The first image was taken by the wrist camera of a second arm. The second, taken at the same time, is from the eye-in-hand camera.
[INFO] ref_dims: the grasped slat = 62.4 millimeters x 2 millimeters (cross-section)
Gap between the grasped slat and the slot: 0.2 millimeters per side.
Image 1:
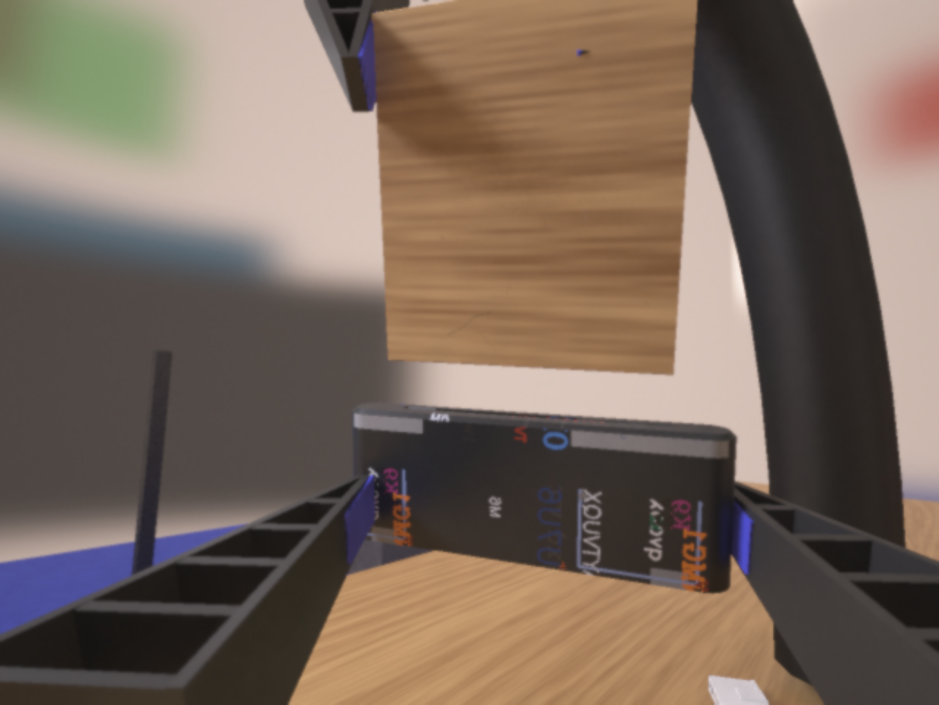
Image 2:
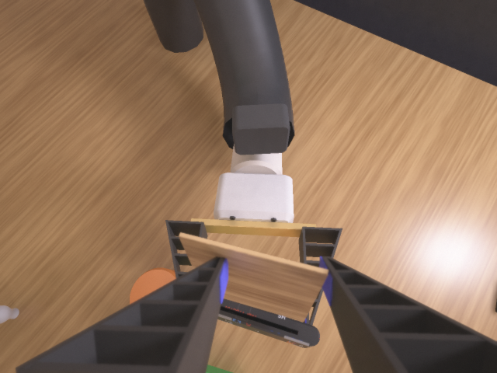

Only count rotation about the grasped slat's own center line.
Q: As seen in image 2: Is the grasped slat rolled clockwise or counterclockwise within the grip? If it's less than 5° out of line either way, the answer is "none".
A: clockwise

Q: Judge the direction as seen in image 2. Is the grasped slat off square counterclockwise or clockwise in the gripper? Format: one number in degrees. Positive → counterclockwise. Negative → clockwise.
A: -14

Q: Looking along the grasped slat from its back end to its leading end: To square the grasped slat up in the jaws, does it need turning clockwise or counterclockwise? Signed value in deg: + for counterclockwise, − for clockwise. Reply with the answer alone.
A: 14

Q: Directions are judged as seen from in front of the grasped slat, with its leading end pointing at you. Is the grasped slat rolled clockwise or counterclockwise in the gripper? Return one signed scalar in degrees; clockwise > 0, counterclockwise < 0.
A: -14
